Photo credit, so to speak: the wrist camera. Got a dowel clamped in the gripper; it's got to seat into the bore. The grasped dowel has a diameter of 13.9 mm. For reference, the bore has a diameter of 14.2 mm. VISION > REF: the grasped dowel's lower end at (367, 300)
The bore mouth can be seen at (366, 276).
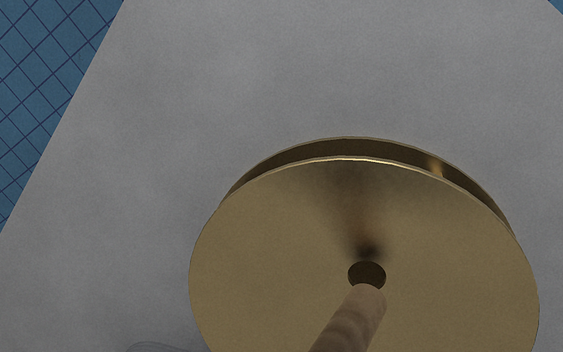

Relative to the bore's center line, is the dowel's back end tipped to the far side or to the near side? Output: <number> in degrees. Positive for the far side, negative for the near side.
-7
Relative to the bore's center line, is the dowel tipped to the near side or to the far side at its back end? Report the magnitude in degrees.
7 deg to the near side
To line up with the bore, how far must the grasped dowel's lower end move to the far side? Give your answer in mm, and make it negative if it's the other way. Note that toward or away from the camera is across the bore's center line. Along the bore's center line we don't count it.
-0.1
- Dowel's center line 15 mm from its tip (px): (353, 326)
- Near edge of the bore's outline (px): (367, 260)
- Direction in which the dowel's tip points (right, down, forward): [0.46, -0.27, 0.85]
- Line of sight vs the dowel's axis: 37 deg
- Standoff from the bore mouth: 12.9 mm
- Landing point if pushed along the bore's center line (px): (368, 277)
